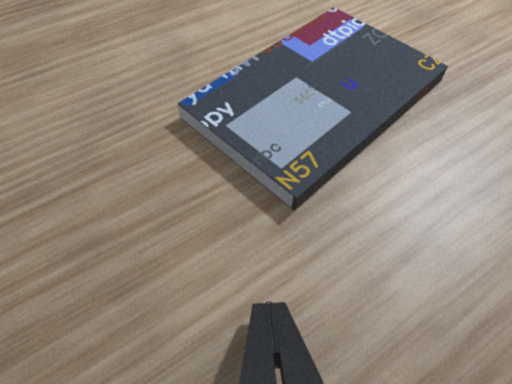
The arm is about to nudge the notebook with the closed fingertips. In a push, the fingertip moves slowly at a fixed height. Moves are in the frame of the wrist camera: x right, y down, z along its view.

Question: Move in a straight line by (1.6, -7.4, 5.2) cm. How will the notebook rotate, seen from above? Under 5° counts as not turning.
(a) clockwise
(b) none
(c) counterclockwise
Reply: b
